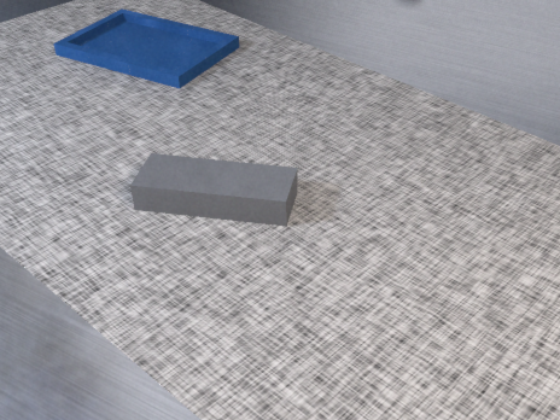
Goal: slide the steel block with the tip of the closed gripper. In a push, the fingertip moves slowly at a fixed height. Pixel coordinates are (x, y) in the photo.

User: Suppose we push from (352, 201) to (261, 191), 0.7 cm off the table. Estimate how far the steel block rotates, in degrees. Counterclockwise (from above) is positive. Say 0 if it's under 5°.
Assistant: 0
